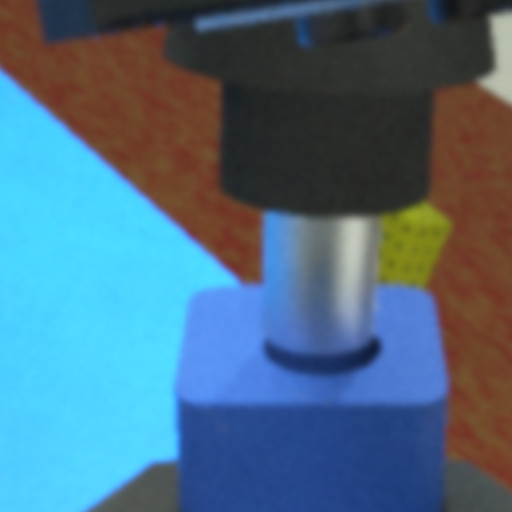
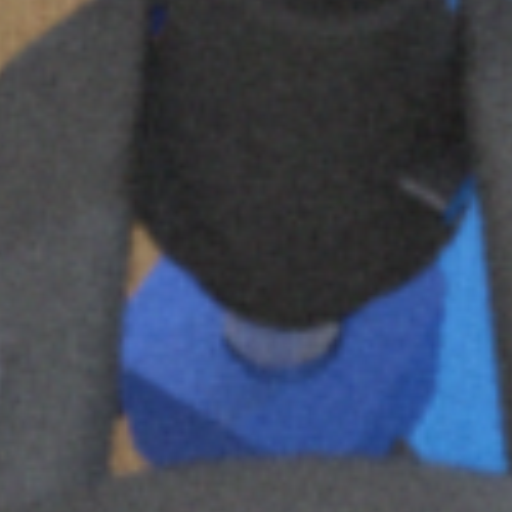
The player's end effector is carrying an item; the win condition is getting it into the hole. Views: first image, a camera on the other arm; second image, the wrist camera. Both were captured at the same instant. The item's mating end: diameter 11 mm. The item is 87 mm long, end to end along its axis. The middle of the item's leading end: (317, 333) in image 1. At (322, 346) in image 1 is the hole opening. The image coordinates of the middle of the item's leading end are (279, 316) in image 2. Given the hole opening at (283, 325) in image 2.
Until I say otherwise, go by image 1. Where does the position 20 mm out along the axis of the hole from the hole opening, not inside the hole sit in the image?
(323, 155)
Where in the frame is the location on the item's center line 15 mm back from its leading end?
(323, 186)
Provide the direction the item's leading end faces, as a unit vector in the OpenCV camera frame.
[-0.04, 0.92, 0.39]
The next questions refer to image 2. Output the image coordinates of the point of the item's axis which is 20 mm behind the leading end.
(293, 199)
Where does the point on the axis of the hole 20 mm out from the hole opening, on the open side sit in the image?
(279, 221)
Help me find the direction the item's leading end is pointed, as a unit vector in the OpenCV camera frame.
[-0.07, 0.71, 0.70]
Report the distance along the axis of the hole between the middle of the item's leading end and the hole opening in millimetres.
1.4 mm
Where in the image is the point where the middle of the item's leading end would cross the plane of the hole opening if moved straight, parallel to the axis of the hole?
(279, 322)
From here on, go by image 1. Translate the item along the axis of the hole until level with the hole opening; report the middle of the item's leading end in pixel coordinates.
(317, 346)
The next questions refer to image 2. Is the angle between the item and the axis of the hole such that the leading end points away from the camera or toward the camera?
Toward
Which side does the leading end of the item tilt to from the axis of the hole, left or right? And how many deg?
Left, 5 degrees
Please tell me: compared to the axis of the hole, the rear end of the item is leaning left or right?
Right
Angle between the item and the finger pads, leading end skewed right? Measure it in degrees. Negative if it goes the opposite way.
-4
